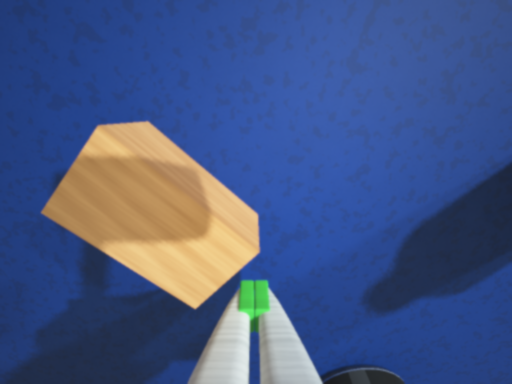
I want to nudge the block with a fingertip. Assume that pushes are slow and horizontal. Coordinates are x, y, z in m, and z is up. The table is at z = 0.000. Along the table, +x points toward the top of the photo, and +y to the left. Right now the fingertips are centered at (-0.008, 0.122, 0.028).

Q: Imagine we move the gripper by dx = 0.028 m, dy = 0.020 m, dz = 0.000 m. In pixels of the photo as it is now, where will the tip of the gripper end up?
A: (210, 244)

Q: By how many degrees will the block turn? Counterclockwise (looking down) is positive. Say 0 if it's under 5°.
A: 6

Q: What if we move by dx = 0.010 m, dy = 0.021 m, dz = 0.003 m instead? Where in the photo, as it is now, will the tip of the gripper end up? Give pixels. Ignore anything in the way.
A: (209, 280)

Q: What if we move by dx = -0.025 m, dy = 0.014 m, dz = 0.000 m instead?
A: (228, 325)

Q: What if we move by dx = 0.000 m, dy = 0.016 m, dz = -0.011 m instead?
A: (225, 275)

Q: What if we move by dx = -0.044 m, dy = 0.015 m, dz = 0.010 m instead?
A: (226, 367)
